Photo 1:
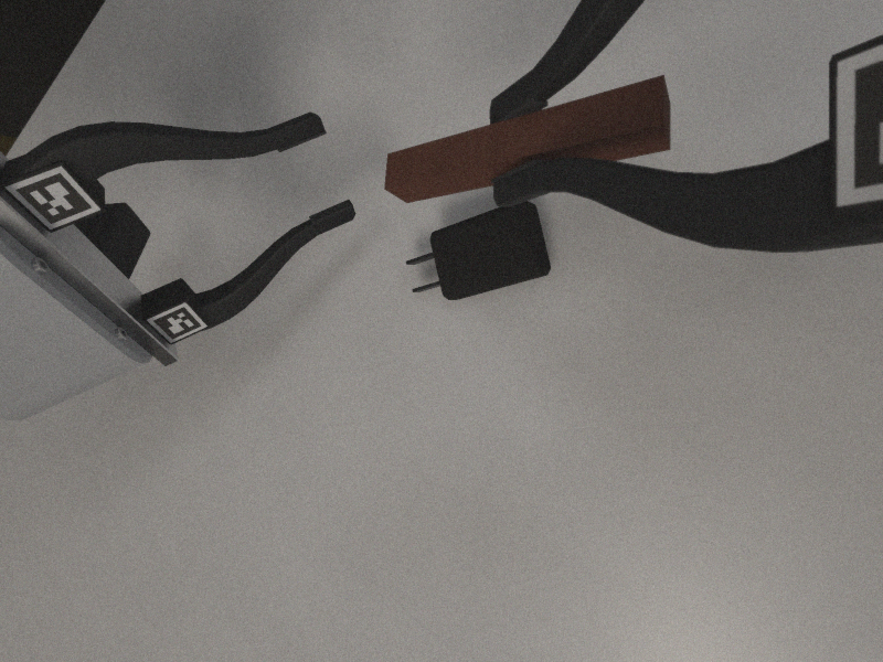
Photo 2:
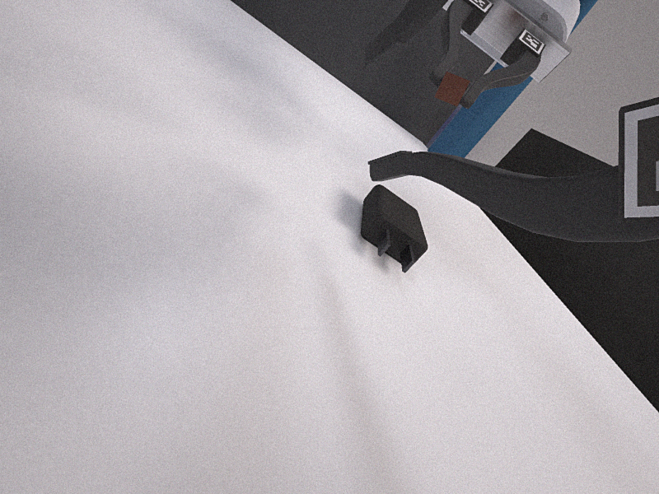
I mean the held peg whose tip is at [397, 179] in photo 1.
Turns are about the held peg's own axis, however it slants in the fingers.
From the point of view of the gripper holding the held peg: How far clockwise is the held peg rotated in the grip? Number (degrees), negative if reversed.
14
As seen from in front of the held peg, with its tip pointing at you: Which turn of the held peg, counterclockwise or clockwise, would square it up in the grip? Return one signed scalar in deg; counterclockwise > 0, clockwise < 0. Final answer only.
-14
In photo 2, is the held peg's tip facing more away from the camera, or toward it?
Toward
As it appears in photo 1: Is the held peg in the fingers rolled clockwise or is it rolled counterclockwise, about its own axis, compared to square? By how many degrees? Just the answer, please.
Clockwise, 14 degrees
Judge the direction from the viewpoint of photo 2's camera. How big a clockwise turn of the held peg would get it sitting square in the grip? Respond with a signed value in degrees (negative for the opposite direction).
14
